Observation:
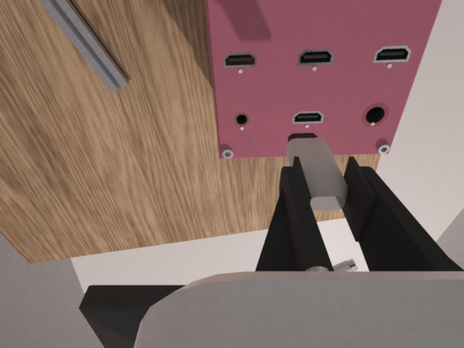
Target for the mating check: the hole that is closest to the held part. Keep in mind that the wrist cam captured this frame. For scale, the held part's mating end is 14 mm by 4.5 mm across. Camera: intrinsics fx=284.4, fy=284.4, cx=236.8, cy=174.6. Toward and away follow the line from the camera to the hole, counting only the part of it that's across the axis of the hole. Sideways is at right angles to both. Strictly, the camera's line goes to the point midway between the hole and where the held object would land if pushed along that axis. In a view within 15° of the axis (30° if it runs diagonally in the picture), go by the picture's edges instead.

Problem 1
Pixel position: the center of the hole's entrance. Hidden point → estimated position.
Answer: [308, 117]

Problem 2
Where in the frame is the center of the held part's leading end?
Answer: [302, 136]

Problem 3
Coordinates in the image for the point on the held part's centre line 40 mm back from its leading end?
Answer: [321, 190]

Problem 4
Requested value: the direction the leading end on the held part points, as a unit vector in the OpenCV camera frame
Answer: [0.00, -0.60, 0.80]

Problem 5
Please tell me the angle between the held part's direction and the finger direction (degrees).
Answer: 0°

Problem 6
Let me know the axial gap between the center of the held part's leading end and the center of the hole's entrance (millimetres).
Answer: 22.4 mm

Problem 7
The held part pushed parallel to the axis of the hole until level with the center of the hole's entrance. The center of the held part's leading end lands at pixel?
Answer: [295, 115]

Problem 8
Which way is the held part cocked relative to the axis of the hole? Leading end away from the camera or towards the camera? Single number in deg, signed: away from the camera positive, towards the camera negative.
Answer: +1

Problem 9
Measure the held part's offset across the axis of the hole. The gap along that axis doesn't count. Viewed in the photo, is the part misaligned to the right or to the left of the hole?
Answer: Left

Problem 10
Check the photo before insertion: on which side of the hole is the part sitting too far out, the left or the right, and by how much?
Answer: The left, 6.2 mm

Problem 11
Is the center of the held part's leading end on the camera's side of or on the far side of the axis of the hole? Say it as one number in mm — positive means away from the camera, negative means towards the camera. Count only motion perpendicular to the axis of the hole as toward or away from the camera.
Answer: -4.1

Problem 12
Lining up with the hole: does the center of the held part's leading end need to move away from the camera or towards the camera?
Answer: away
